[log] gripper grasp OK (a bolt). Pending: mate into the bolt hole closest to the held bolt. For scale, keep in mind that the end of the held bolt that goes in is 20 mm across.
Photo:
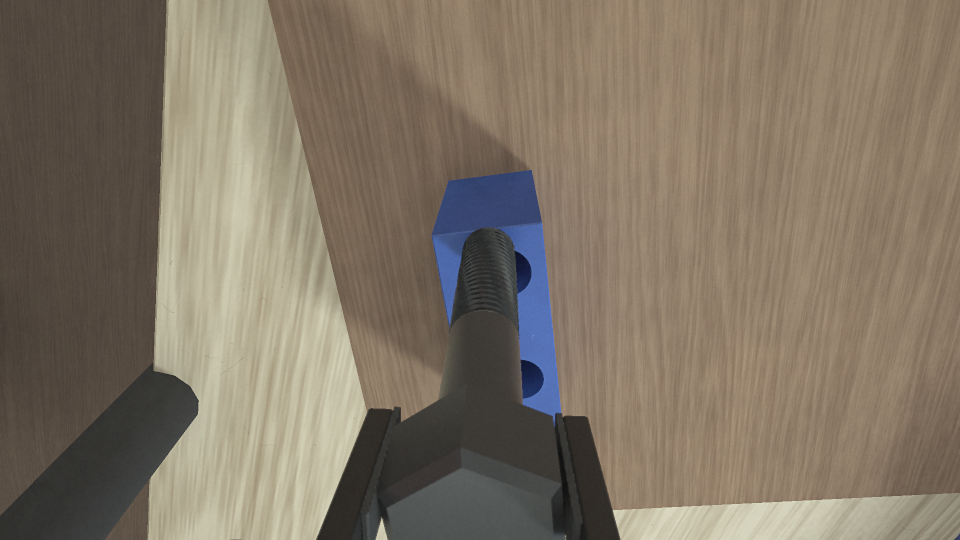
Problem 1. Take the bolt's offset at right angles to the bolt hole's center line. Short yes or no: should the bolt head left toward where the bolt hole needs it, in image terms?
No

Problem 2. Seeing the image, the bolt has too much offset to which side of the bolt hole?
The left

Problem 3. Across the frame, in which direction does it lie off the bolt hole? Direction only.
left

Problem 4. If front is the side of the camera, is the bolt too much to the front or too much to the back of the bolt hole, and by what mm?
Too much to the front, 10.4 mm.
